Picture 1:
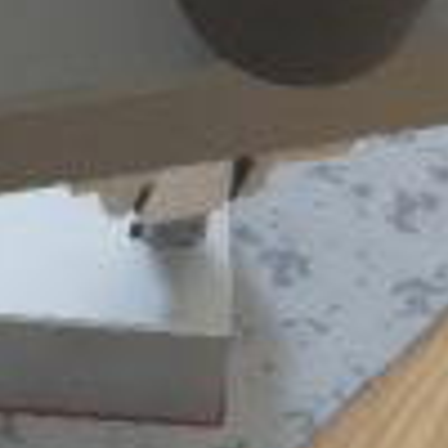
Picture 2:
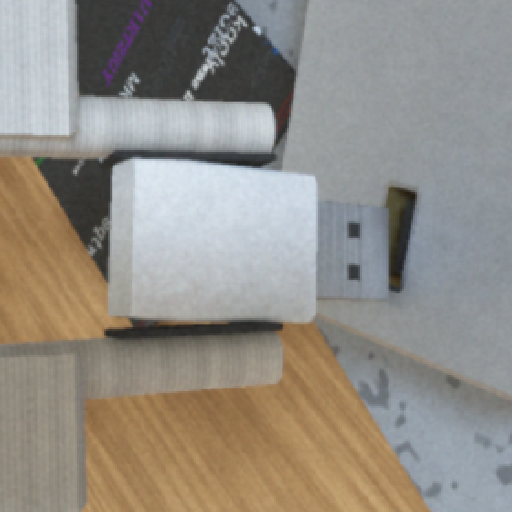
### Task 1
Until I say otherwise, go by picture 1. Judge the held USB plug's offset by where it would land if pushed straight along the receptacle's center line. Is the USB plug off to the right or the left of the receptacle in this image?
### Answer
The right
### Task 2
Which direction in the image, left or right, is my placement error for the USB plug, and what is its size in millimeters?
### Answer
Right, 2.9 mm
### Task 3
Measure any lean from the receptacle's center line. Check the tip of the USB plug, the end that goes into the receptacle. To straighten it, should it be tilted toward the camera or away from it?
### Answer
Toward the camera
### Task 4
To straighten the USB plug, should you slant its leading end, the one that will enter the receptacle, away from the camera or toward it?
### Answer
toward
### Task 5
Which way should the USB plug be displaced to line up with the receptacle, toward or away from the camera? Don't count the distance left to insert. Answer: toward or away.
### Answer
away
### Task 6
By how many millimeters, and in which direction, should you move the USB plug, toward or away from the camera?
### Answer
1.0 mm away from the camera
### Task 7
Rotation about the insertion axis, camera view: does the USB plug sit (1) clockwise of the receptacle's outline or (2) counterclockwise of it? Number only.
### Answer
2
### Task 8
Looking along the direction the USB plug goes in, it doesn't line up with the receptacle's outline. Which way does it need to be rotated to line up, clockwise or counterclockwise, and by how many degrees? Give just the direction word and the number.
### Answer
clockwise 17
